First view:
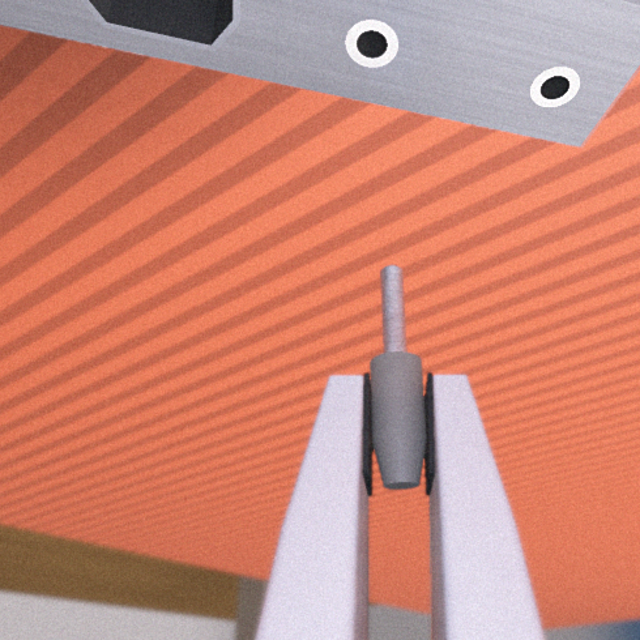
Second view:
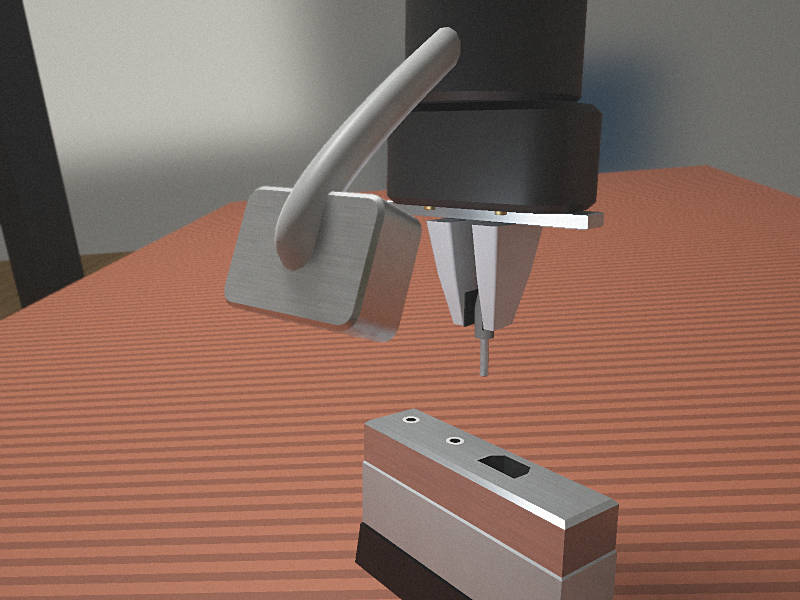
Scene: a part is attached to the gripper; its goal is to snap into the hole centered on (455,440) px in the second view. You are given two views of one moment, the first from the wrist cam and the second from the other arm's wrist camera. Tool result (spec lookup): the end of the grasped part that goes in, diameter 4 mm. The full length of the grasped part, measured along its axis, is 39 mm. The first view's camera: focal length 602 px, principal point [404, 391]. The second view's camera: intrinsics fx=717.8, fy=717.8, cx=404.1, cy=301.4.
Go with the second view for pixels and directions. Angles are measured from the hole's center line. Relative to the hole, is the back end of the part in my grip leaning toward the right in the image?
No
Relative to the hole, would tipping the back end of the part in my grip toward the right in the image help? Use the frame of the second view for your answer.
Yes
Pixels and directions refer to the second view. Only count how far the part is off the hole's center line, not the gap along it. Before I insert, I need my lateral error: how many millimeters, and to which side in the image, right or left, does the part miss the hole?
11.7 mm, right
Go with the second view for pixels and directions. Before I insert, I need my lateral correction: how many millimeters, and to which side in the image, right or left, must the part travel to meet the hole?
11.7 mm, left
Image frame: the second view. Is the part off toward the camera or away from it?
away
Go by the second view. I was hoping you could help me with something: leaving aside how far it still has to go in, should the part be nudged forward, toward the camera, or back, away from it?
forward
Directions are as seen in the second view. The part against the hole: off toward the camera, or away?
away
